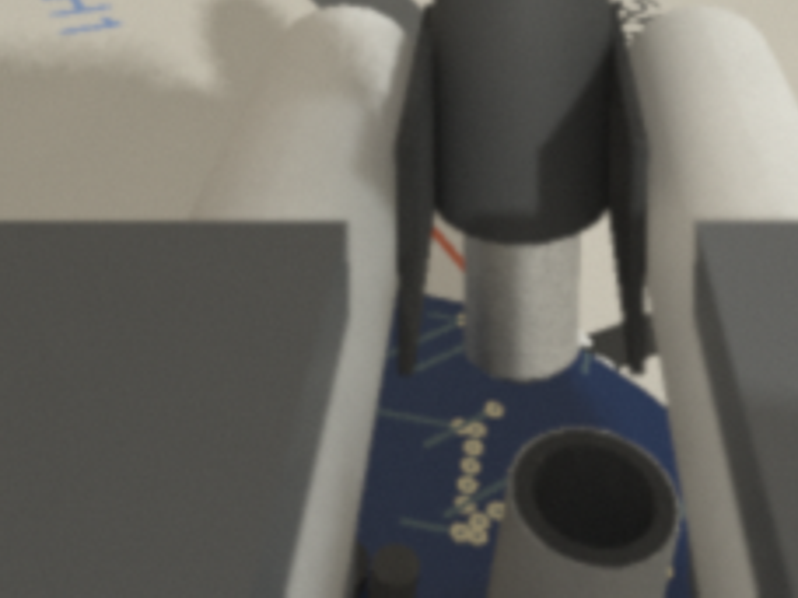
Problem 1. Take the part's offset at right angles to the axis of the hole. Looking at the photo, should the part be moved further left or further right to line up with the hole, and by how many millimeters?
Further right, 8 mm

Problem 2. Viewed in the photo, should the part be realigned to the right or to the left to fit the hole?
Right

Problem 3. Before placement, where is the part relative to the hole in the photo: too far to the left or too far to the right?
It's too far to the left.

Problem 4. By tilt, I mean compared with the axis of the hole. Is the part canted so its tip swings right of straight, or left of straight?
Right

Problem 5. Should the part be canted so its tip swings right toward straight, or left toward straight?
Left

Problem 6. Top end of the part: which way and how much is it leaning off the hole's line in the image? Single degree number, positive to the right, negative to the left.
-9°

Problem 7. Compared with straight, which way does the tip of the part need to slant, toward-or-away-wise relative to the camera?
Away from the camera

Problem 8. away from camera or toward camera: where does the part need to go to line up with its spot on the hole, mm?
toward camera, 3 mm

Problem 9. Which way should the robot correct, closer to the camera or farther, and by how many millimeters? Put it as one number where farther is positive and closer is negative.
-3 mm

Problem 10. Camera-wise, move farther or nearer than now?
Nearer
